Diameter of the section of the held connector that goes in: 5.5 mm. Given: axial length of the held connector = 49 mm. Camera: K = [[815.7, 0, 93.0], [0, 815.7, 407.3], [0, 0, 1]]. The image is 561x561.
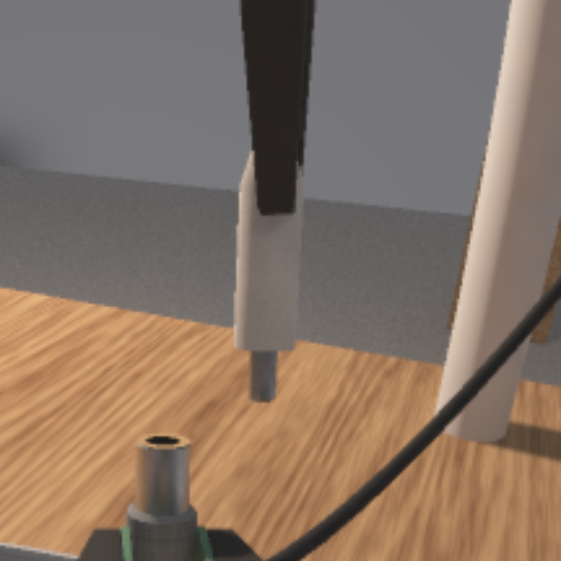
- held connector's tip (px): (261, 400)
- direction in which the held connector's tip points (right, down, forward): [0.00, 0.97, 0.23]

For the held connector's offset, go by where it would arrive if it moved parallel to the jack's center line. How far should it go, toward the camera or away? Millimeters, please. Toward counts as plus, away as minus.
+29 mm

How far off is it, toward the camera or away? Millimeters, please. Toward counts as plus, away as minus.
-29 mm
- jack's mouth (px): (163, 440)

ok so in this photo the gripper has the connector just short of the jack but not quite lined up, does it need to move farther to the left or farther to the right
farther to the left
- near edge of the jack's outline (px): (162, 445)
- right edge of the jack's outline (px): (180, 441)
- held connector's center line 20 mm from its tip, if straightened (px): (266, 302)
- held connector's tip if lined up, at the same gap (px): (163, 432)
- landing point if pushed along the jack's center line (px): (261, 407)
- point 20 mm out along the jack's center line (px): (165, 326)
